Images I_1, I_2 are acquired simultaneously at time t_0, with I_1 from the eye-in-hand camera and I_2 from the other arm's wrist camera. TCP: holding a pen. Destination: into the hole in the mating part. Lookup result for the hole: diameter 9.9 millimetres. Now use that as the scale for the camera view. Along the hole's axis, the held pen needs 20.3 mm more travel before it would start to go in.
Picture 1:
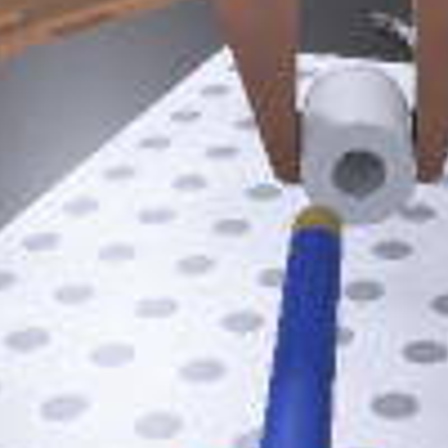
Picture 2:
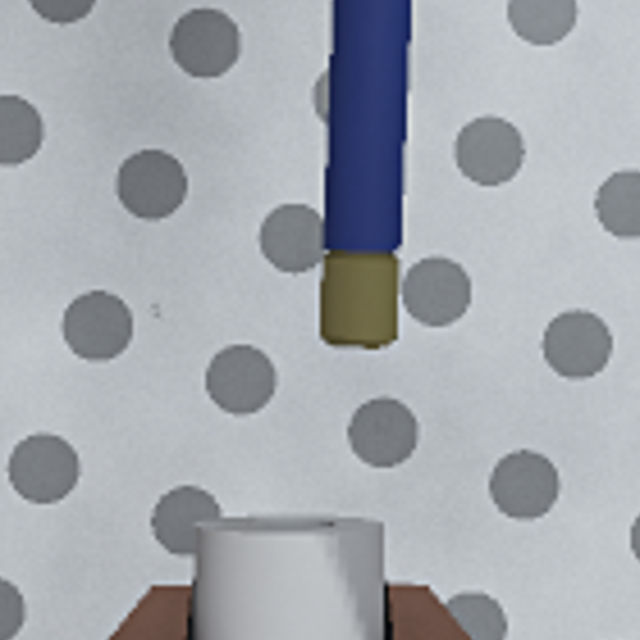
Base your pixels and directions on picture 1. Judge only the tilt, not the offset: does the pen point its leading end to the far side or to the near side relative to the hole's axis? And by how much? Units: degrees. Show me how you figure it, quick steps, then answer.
Leading end at [317, 226]
50 mm back along its center line: [304, 357]
If it were straight, that would be at [318, 388]
The difference has a component of 30.6 px to the near side
At about 5.94 px/mm, that's 30.6 / 5.94 = 5.2 mm
Its tail end leans asin(5.2 / 50) = 6° that way, so its leading end points to the far side
Answer: far side, 6 degrees
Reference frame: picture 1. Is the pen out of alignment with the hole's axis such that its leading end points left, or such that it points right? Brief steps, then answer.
Leading end at [317, 226]
50 mm back along its center line: [304, 357]
If it were straight, that would be at [318, 388]
The difference has a component of 12.5 px left
At about 7.06 px/mm, that's 12.5 / 7.06 = 1.8 mm
Its tail end leans asin(1.8 / 50) = 2° that way, so its leading end points right
Answer: right
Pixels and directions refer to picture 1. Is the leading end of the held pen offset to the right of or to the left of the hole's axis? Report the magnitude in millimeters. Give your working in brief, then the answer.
Leading end at [317, 226], hole at [359, 175]
Gap along the axis ≈ 20.3 mm
Pushed straight in, it lands at [317, 176]
Its miss has a component of 41.5 px left
Scale that way ≈ 5.4 px/mm
Offset = 41.5 / 5.4 = 7.7 mm
Answer: left, 7.7 mm
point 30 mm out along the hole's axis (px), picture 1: [364, 252]
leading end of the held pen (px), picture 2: [357, 345]
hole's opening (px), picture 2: [289, 523]
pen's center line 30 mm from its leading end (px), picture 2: [368, 80]
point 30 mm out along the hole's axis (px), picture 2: [289, 261]
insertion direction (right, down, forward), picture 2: [0.00, 1.00, -0.01]
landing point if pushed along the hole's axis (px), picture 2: [357, 523]
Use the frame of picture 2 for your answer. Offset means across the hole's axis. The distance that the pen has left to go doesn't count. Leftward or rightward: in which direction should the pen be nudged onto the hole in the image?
Leftward
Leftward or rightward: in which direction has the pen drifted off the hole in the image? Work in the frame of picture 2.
Rightward
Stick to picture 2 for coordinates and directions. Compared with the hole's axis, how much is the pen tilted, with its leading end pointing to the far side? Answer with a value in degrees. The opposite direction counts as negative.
6
